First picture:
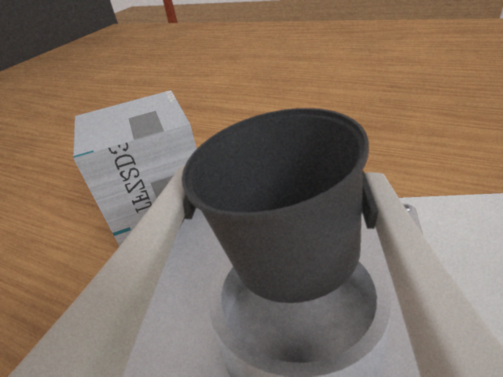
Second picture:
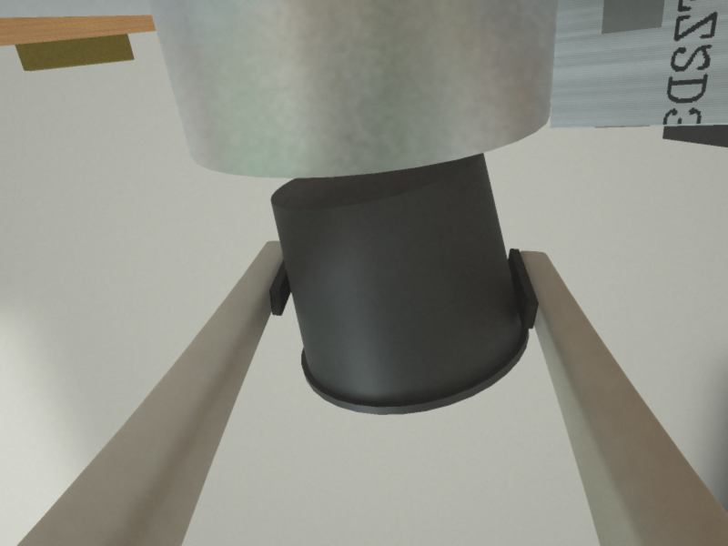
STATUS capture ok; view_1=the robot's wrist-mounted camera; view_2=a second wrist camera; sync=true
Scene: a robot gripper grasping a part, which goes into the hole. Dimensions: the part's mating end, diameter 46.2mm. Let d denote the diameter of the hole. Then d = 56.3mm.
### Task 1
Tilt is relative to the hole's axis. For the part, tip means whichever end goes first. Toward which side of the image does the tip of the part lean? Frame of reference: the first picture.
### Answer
Right
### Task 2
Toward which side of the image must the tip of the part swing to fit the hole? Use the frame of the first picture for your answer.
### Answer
Left
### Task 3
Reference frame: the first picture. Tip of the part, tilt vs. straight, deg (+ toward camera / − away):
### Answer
-3°
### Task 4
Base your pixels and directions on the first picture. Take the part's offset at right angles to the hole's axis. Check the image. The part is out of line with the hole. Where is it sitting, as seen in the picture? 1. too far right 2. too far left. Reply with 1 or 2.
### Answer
1
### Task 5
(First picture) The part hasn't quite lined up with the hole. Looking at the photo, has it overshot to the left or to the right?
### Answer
It has overshot to the right.
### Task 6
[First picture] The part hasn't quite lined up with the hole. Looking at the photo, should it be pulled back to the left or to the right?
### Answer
It should be pulled back to the left.
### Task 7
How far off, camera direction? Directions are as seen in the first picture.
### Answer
8.6 mm too far from the camera.
